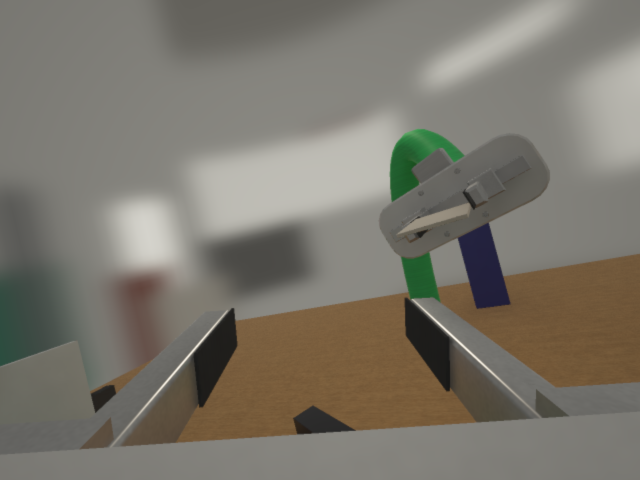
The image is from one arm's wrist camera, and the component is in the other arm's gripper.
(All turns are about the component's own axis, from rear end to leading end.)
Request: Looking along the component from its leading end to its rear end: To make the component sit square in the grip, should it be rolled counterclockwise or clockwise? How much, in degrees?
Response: 13° counterclockwise
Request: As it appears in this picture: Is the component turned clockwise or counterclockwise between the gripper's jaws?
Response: clockwise
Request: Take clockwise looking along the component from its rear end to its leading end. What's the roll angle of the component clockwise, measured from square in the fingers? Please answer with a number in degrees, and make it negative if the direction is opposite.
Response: -13
